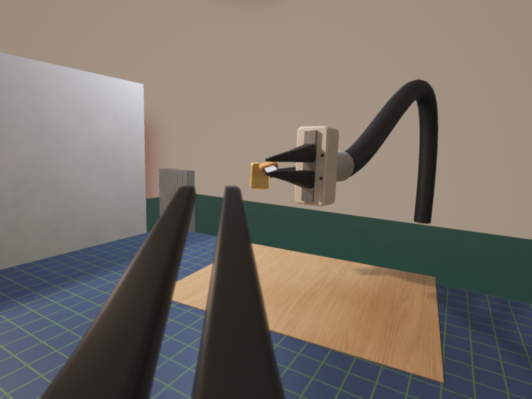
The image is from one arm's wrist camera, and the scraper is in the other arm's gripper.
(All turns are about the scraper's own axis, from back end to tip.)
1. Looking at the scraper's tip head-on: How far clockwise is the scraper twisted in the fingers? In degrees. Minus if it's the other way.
-18.5
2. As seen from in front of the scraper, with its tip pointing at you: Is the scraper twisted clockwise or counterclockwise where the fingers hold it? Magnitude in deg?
18.5° counterclockwise
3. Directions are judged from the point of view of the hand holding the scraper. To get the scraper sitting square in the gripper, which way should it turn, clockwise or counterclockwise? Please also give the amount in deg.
18.5° counterclockwise
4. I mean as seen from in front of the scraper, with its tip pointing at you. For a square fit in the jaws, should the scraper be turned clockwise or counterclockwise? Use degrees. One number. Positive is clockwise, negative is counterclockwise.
18.5
